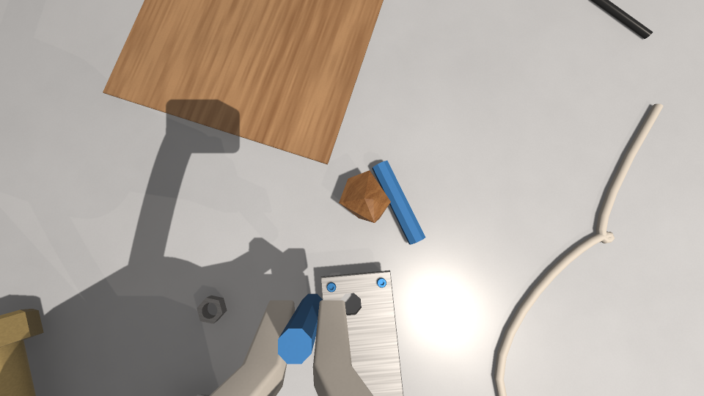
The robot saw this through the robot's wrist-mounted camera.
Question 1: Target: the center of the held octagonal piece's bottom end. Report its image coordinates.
(312, 304)

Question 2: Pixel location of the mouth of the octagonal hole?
(350, 304)

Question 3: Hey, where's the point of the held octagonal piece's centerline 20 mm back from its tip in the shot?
(307, 316)

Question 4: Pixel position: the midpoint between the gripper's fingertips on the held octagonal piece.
(307, 311)

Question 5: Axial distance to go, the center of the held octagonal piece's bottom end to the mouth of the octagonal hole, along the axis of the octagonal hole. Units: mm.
Can't tell exactly from nearly end-on: about 14 to 32 mm. A look from the side would help.

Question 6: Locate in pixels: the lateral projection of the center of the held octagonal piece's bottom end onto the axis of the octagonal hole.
(351, 316)

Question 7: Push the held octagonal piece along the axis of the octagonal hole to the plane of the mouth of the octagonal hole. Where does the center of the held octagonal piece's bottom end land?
(316, 294)

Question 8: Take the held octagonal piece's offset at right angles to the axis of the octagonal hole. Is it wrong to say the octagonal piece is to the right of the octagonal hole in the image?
Yes

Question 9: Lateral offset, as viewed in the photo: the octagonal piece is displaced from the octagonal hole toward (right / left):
Left

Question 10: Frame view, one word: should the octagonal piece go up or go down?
down
